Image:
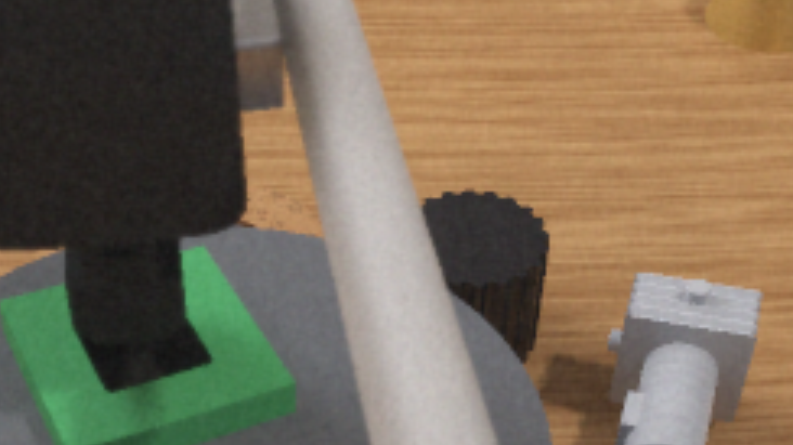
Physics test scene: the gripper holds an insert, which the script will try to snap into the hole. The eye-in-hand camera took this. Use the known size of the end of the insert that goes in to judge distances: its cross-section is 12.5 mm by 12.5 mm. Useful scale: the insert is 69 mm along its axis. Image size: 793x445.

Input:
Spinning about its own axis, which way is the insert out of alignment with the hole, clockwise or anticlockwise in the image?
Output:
It's out clockwise.
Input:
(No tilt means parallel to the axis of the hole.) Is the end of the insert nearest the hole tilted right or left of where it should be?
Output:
right
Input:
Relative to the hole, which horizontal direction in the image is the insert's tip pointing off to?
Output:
Right
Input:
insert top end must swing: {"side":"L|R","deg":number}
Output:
{"side":"R","deg":3}
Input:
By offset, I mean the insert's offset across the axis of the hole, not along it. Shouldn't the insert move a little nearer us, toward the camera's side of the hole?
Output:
Yes
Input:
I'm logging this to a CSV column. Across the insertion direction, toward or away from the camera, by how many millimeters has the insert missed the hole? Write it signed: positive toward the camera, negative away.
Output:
-1.4
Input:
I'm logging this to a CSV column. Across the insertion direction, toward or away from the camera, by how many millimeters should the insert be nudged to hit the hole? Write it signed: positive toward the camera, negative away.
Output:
1.4
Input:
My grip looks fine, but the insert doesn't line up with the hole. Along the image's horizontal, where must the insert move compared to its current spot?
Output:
To the right of it.
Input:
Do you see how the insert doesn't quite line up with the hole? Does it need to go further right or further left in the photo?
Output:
It needs to go further right.
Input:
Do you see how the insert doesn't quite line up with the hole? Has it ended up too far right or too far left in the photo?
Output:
It's ended up too far left.
